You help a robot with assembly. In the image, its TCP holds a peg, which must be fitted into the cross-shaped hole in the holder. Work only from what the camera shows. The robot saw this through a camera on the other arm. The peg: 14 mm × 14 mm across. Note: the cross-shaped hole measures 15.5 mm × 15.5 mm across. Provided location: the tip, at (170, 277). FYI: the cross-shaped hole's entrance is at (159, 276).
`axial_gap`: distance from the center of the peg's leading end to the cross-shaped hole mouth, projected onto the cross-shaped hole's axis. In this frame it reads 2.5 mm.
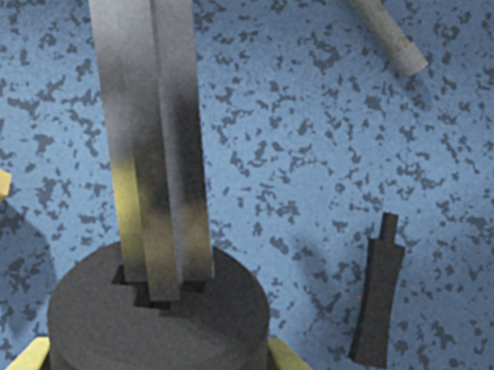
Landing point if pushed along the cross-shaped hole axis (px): (170, 290)
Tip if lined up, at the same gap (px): (159, 264)
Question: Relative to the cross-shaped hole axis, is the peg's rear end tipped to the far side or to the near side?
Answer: Far side
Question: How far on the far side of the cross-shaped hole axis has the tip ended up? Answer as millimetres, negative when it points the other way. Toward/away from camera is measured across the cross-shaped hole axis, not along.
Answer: -3.5
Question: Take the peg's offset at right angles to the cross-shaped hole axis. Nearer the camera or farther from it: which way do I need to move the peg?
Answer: Farther from it.
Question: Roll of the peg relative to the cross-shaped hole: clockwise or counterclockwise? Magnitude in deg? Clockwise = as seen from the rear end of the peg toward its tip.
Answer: 1 degree counterclockwise
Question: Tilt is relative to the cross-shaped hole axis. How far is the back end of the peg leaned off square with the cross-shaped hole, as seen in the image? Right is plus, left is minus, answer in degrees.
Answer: -5°
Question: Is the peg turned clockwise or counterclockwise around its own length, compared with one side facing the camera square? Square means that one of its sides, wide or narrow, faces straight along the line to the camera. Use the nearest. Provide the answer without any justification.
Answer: Clockwise
